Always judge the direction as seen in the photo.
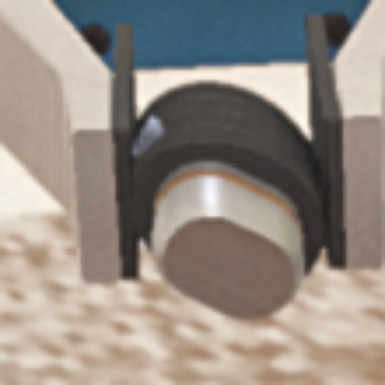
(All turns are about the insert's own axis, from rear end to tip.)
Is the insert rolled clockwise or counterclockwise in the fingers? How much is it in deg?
Clockwise, 31°
